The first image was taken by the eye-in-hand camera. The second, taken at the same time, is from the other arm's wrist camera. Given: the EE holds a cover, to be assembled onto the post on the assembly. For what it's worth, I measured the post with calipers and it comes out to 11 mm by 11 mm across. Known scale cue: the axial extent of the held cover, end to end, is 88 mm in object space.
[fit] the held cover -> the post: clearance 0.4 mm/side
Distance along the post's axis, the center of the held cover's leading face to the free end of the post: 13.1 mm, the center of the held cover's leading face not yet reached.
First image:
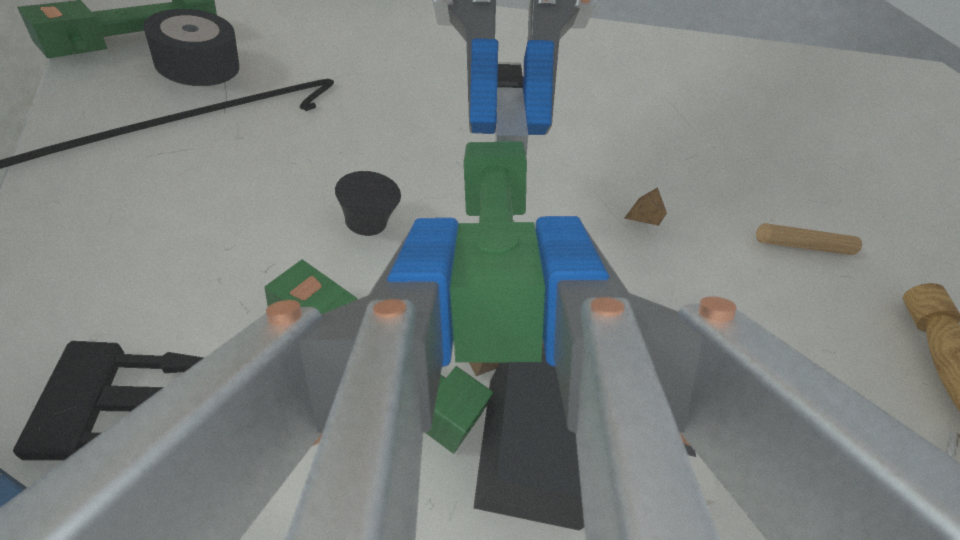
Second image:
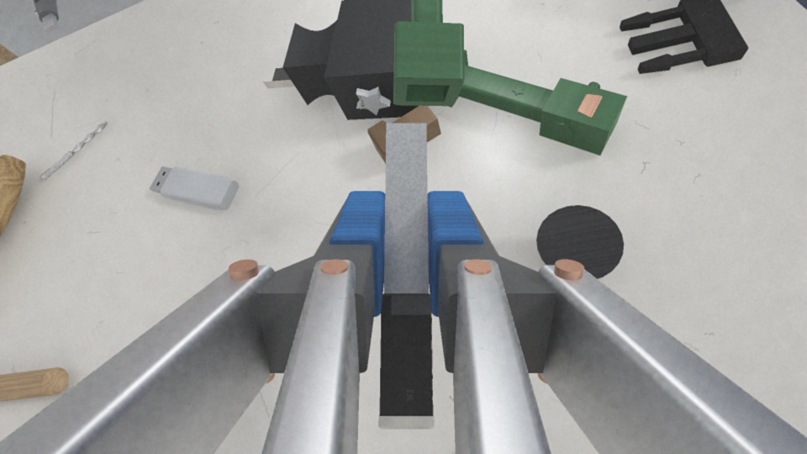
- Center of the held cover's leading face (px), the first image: (495, 169)
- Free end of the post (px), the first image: (511, 150)
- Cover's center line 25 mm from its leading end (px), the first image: (495, 198)
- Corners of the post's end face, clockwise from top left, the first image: (497, 135), (528, 135), (525, 164), (495, 163)
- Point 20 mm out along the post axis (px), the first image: (513, 178)
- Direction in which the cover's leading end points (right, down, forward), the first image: [0.01, -0.53, 0.85]
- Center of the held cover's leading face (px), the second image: (426, 93)
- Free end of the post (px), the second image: (406, 132)
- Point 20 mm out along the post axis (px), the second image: (406, 71)
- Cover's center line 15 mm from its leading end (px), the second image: (426, 44)
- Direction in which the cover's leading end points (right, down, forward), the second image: [0.00, 1.00, -0.08]
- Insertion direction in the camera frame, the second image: [0.00, 0.97, -0.24]
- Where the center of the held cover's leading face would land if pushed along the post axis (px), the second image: (427, 134)
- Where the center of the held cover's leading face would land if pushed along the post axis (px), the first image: (495, 151)
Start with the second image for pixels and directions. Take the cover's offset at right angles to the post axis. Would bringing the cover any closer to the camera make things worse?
No
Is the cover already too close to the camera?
No
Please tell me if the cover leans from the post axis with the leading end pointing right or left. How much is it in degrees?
0°
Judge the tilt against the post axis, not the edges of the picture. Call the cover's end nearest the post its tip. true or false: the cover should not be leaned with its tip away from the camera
true
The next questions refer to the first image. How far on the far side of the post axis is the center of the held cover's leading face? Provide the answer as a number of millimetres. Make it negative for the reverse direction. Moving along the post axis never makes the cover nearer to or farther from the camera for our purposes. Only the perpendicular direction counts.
0.4
